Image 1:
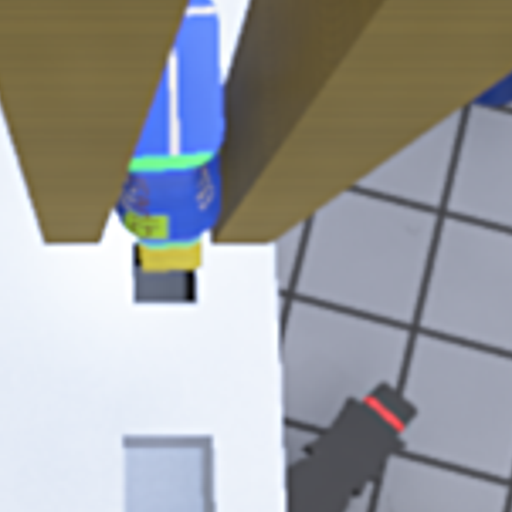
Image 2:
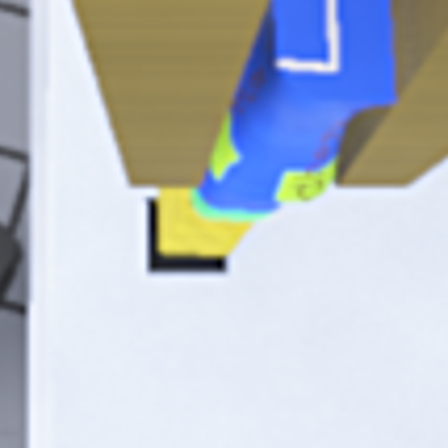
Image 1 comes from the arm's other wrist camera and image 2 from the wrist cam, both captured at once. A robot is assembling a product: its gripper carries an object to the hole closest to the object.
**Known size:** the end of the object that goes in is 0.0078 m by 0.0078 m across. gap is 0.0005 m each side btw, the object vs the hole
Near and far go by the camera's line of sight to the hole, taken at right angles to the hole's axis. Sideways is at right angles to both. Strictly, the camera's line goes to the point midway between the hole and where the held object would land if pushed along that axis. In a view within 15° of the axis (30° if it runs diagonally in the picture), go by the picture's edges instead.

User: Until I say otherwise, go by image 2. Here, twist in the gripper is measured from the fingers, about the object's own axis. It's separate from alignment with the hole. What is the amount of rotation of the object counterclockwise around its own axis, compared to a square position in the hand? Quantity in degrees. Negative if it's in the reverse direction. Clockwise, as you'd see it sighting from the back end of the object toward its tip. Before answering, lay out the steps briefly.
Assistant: Across its tip, its midline runs from (157, 218) to (228, 223)
Square in the fingers, that would run from (157, 218) to (228, 223)
So it's rolled about 0°
=> 0
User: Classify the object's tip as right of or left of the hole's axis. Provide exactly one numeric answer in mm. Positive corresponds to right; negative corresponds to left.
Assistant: 0.3
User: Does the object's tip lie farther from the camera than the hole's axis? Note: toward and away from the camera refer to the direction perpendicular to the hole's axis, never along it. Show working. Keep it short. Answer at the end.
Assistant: Image 2: tip at (192, 221), hole at (186, 234)
Image 1: tip at (172, 243), hole at (164, 272)
Let g be the gap along the axis, d the offset away from image 2's camera, and s the offset to the right in image 2
s ≈ 0.3 mm
In image 2 it looks 1.5 mm out along the axis: 0.37 g + 0.93 d = 1.5
In image 1 it looks 4.0 mm out along the axis: 0.33 g - 0.92 d - 0.2 s = 4.0
Solving: g = 8.0 mm, d = -1.6 mm
=> No
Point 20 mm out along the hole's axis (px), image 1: (186, 223)
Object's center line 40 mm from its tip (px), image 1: (163, 117)
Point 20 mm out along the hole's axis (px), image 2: (201, 162)
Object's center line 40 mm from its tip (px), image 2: (309, 46)
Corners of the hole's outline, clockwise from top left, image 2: (146, 197), (225, 197), (227, 271), (147, 271)
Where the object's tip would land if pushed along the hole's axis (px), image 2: (187, 247)
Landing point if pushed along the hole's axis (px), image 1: (163, 261)
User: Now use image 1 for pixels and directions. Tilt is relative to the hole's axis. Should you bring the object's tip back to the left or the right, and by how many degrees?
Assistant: The left, 9°
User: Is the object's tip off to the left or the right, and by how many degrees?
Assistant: The right, 9°
